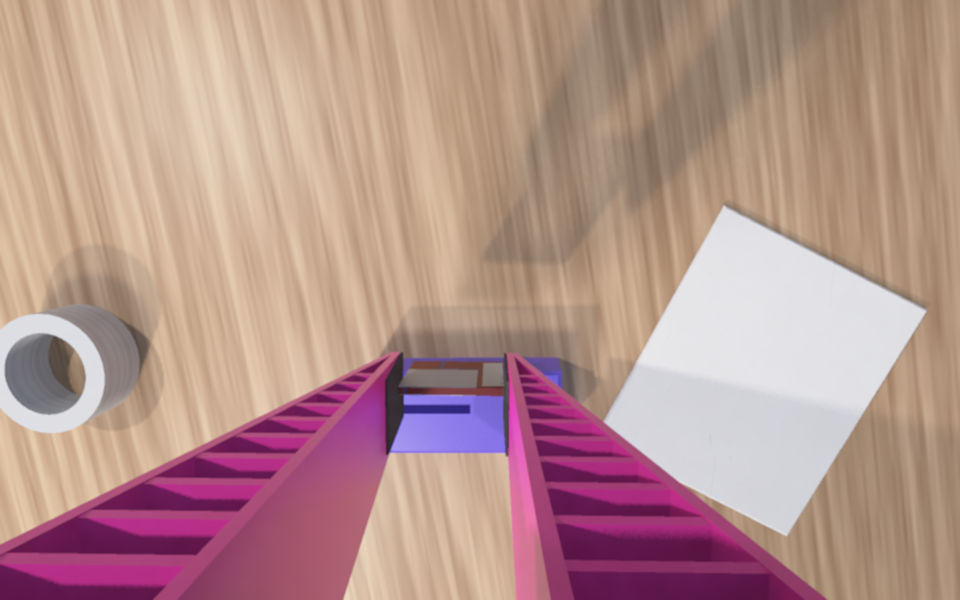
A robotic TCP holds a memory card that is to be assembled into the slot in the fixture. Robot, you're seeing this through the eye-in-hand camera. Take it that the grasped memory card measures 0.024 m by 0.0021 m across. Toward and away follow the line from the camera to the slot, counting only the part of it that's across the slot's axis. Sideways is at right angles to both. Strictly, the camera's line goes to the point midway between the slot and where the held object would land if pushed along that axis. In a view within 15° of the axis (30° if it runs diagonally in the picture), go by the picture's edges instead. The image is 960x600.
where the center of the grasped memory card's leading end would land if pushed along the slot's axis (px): (460, 357)
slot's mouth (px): (427, 409)
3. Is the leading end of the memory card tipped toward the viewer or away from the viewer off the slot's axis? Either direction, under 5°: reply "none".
none
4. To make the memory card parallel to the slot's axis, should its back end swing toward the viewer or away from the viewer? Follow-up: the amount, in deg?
3.2° away
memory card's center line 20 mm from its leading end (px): (454, 380)
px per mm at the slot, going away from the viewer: 3.3
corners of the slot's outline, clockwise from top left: (385, 404), (470, 404), (470, 413), (385, 413)
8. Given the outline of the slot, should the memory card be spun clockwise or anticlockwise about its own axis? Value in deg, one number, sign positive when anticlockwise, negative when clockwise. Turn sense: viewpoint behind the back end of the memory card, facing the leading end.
1.3
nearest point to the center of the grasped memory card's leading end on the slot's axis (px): (424, 418)
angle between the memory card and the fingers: 3.1°
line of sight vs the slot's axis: 18.5°
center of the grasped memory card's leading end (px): (458, 364)
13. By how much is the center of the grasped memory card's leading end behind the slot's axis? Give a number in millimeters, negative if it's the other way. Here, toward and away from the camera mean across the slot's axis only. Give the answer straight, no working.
-18
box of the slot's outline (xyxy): [385, 404, 470, 413]
